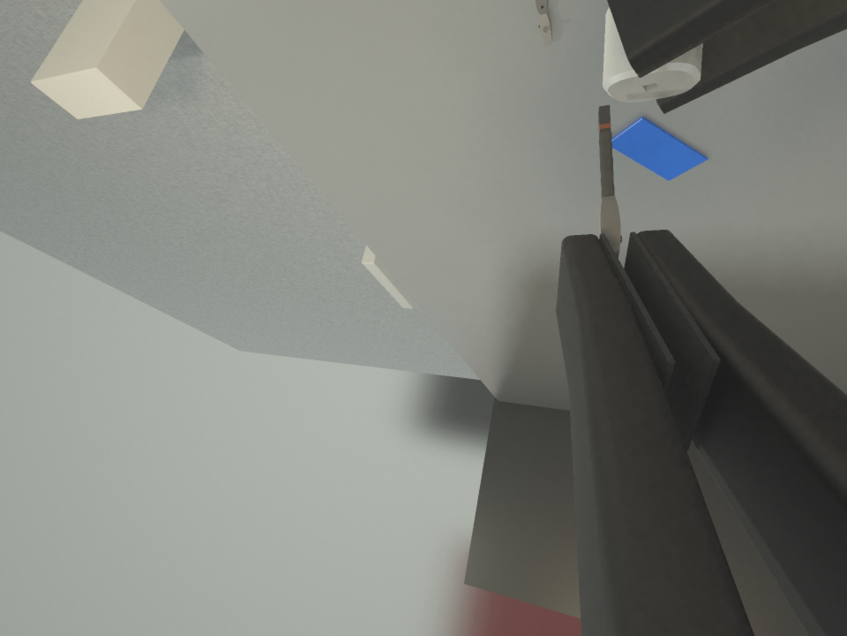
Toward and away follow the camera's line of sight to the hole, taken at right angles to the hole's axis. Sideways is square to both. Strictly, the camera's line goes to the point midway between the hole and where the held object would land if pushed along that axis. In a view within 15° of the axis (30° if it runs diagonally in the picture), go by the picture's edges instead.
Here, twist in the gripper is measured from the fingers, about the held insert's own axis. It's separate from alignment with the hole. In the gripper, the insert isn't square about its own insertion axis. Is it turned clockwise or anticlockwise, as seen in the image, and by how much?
anticlockwise, 12°
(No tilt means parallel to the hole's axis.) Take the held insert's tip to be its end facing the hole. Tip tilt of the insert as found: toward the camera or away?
As found, the tip is tilted 6° away from the camera.
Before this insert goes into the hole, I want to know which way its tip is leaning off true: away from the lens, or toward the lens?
Away from the lens
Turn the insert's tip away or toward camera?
toward
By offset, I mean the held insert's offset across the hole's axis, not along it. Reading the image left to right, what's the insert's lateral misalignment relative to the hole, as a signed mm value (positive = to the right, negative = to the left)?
-9.6 mm
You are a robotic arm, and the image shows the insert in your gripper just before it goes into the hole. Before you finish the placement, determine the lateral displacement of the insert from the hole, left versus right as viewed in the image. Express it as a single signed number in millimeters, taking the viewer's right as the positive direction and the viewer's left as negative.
-9.6 mm
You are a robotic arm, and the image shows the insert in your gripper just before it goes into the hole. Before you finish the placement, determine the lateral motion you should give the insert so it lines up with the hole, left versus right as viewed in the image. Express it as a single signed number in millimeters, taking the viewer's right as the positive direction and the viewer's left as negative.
+9.6 mm
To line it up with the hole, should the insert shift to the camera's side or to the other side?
the camera's side
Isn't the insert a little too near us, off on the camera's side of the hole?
No
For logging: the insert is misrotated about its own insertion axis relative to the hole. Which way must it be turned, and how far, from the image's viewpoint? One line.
counterclockwise 20 degrees
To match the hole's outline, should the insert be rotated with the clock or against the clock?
against
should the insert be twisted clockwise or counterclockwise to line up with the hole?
counterclockwise
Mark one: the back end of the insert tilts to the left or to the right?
right
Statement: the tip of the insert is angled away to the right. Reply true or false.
false
